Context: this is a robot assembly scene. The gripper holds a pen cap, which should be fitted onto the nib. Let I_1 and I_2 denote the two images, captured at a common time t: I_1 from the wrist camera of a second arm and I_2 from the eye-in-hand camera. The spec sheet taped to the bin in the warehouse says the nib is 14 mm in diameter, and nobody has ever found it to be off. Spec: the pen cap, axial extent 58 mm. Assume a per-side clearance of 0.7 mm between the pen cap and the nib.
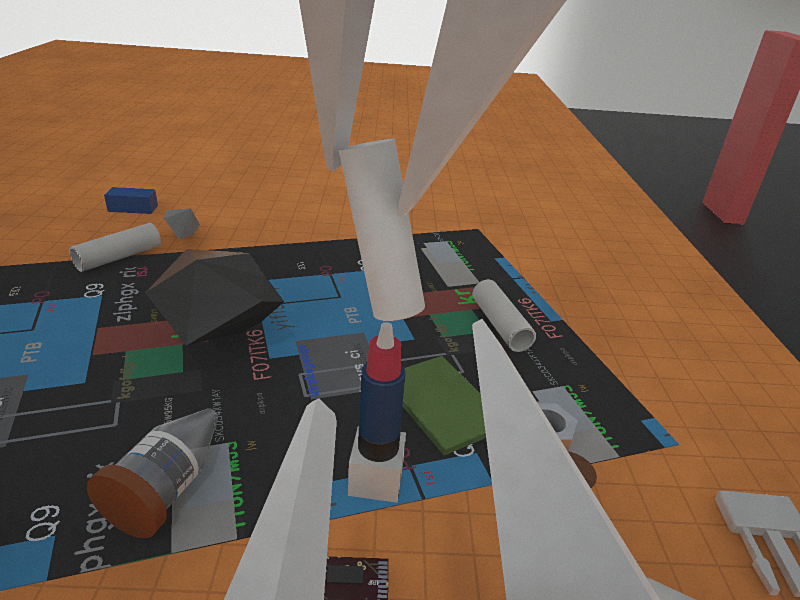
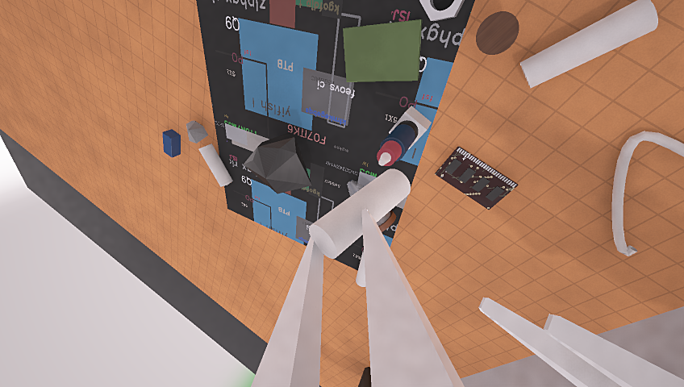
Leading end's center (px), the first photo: (399, 311)
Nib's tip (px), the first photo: (386, 325)
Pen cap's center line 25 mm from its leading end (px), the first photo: (385, 242)
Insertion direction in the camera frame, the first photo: [-0.07, 0.84, 0.53]
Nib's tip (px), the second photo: (381, 162)
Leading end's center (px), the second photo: (396, 183)
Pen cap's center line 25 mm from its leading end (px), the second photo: (368, 205)
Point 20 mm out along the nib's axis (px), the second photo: (370, 176)
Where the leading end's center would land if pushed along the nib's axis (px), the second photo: (403, 171)
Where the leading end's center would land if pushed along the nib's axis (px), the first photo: (396, 348)
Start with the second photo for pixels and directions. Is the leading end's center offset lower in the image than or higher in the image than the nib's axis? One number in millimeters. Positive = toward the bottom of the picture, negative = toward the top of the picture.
2.8
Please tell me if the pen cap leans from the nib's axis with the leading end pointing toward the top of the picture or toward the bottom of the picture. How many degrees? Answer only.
7 deg up
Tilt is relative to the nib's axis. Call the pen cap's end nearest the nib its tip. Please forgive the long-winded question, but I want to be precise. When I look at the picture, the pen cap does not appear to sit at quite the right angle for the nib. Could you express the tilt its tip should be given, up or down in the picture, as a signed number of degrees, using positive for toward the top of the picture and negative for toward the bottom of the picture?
-7°
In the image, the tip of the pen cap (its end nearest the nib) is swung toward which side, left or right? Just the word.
right
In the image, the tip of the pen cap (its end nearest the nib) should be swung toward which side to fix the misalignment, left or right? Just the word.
left
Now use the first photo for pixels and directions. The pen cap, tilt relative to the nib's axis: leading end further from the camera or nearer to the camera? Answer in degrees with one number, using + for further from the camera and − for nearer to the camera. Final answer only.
-13
